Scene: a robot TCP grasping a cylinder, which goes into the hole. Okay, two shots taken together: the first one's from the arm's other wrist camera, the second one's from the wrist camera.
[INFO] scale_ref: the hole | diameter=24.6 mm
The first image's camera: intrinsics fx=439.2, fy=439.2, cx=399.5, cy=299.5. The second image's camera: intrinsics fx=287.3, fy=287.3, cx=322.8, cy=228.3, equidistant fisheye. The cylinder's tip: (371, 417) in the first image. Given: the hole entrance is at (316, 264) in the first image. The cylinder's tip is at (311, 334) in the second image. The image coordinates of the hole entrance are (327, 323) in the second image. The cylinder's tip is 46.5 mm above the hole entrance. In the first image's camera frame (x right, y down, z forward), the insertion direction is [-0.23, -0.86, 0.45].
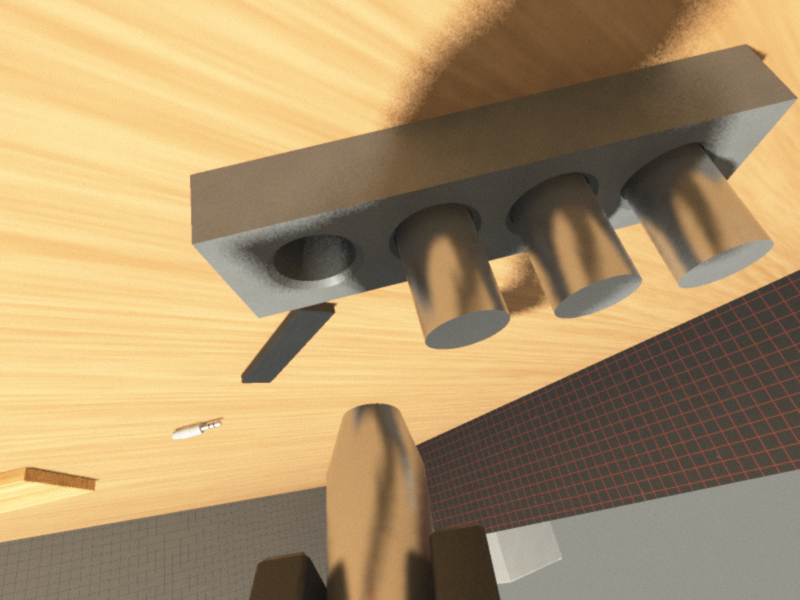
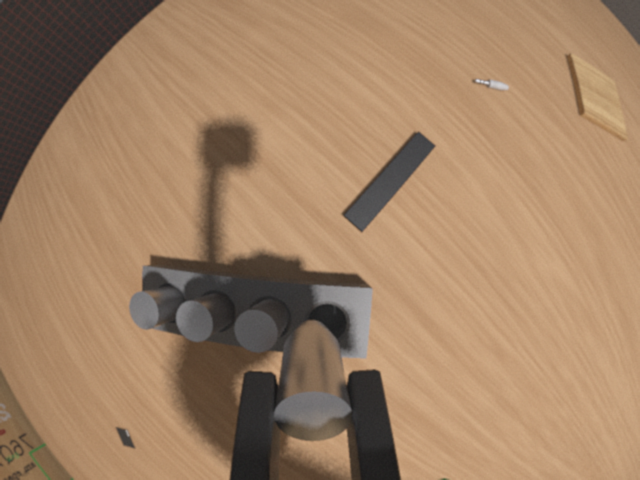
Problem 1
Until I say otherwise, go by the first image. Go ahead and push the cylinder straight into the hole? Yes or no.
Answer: No. Swing the cylinder's back end 7° right and 13° to the far side, pivoting on its tip. Shift the cylinder 6.8 mm left and 4.9 mm to the near side. Then push it straight in.
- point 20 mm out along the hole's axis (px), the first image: (327, 324)
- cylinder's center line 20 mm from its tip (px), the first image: (377, 497)
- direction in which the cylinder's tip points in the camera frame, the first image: [-0.11, -0.75, 0.65]
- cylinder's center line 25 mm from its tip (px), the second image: (312, 367)
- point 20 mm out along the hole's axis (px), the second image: (326, 332)
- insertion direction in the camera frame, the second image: [0.04, 0.08, 1.00]
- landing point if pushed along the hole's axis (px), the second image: (317, 313)
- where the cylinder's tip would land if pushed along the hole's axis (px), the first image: (340, 269)
